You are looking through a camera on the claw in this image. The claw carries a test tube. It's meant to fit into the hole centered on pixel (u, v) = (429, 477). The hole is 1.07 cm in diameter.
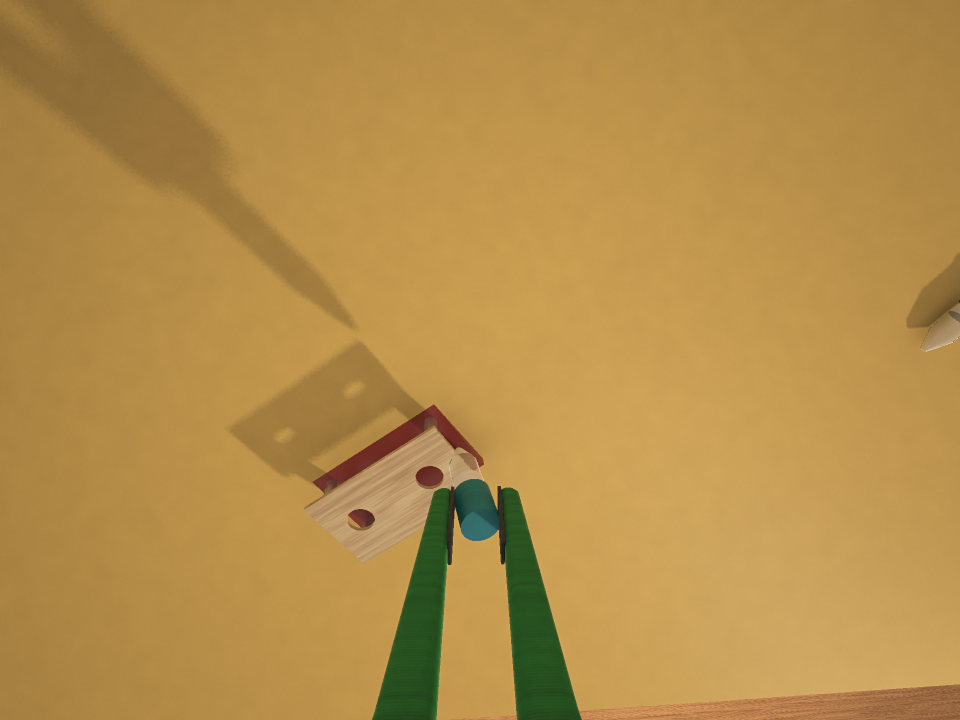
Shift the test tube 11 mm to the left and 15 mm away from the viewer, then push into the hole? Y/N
No. Tilt the test tube's back end 7° to the left, pivoting on its tip. Then make that move, and guide it straight in.

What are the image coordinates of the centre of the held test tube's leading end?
(458, 450)

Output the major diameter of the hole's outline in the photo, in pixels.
28 px

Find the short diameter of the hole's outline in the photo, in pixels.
23 px

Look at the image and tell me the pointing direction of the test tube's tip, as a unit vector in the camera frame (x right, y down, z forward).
[-0.22, -0.41, 0.89]

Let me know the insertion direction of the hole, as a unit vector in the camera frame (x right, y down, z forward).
[-0.11, -0.41, 0.91]

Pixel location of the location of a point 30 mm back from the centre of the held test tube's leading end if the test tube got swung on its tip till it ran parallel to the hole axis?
(463, 507)

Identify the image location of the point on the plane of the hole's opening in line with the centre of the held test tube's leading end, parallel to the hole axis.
(457, 442)

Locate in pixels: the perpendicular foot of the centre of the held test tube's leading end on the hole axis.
(429, 486)
